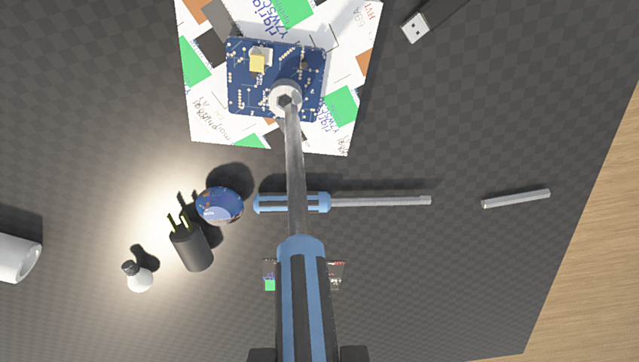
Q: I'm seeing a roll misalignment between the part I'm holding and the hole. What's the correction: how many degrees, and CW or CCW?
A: 10° CW
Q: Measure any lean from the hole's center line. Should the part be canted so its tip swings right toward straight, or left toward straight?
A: Right
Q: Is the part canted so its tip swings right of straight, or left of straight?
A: Left
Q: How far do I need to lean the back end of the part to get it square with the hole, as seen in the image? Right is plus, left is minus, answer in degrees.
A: -4°
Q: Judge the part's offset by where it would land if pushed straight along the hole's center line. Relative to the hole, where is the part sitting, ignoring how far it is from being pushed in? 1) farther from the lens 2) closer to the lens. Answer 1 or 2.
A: 1
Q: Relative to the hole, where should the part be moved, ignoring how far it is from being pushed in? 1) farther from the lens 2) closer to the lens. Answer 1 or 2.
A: 2
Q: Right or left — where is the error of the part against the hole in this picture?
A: Right
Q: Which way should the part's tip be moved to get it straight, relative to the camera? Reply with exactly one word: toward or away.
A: away
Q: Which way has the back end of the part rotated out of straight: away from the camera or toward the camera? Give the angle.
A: Away from the camera, 11°
